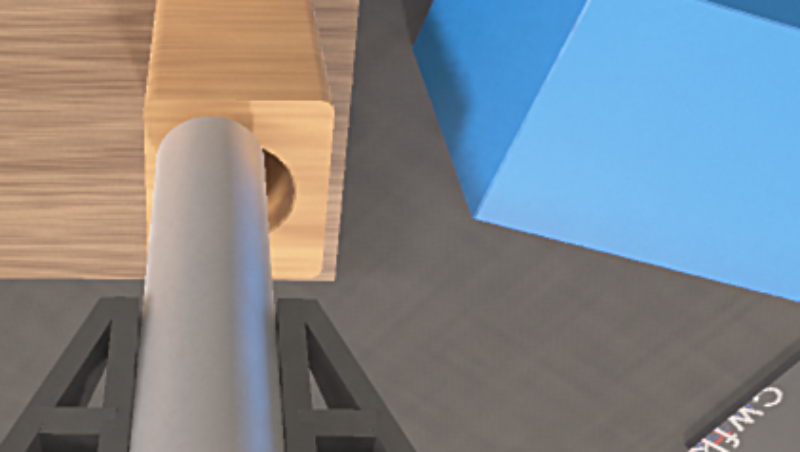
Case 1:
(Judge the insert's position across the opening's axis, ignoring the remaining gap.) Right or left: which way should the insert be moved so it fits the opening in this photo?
right

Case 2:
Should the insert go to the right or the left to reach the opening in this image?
The right

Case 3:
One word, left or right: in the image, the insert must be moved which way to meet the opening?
right

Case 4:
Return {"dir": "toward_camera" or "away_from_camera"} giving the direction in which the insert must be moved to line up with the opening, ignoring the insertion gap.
{"dir": "away_from_camera"}

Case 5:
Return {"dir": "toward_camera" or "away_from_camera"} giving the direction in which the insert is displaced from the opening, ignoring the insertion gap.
{"dir": "toward_camera"}
